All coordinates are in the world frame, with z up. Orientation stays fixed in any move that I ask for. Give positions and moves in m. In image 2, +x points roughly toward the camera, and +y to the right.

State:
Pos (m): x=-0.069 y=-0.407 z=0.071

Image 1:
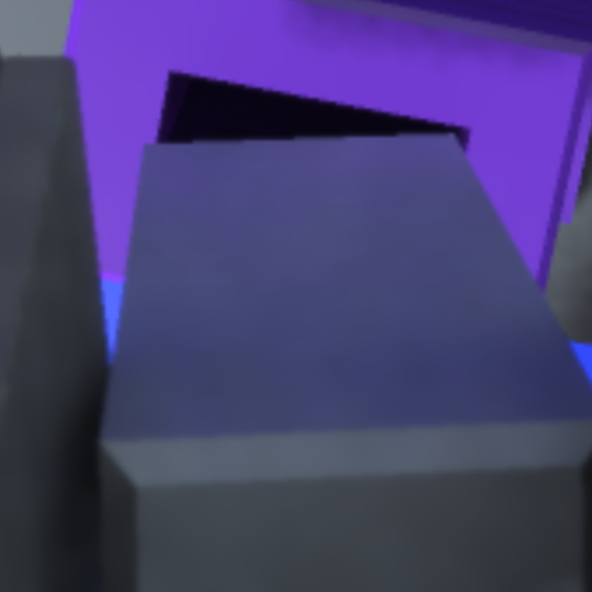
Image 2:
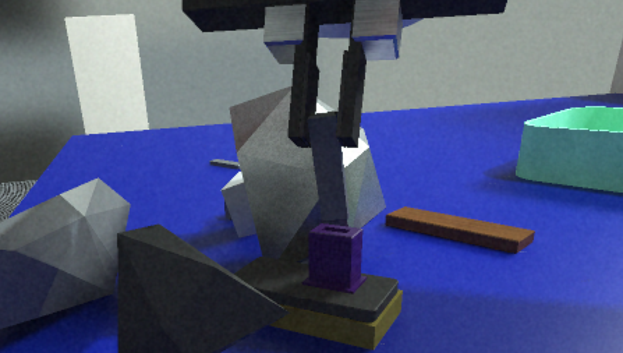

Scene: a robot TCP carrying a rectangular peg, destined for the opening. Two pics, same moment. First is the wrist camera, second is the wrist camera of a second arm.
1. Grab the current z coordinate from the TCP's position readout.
0.071
